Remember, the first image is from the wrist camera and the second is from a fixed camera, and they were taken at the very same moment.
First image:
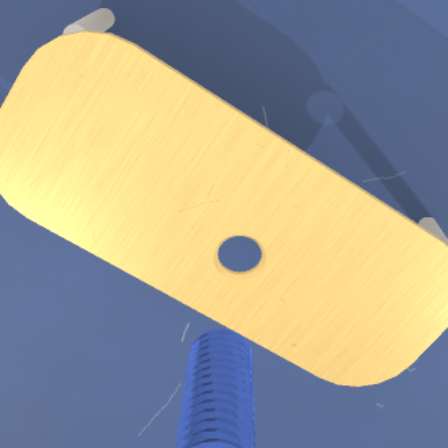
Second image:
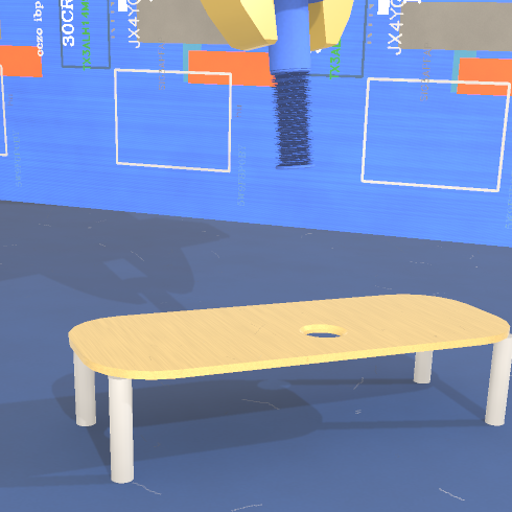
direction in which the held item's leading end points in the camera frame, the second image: [0.06, 0.96, 0.26]
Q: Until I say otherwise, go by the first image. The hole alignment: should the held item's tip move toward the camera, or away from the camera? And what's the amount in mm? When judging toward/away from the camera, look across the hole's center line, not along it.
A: away, 8 mm
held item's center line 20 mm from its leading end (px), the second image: [290, 80]
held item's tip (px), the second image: [295, 168]
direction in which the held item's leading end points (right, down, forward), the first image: [-0.01, -0.23, 0.97]
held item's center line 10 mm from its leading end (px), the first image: [218, 401]
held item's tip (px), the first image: [220, 354]
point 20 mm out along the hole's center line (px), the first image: [238, 316]
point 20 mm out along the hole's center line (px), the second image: [327, 252]
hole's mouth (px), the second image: [323, 330]
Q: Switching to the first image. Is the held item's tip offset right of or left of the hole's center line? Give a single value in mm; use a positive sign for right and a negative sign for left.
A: -3
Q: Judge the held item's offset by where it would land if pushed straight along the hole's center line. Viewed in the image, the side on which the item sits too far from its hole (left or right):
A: Left
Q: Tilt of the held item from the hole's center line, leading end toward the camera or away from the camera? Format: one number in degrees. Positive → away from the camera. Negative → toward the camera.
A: 6.3
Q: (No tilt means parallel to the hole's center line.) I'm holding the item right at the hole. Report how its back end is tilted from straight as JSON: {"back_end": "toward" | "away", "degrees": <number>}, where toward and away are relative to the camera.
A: {"back_end": "toward", "degrees": 6.3}
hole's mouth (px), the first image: [239, 257]
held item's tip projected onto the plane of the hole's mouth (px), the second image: [289, 327]
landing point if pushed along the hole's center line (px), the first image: [227, 225]
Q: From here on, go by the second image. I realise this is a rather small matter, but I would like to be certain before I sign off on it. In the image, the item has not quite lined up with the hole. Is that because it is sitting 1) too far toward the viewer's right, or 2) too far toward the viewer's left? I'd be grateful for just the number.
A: 2
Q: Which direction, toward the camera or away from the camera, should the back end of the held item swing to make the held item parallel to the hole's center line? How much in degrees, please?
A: toward, 3.5 deg
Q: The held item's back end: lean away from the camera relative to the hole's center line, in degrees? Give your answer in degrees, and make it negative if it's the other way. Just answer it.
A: 3.5
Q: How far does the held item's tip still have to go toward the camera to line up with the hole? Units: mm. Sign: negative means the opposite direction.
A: 2
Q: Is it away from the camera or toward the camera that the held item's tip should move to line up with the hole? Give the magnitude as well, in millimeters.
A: toward, 2 mm
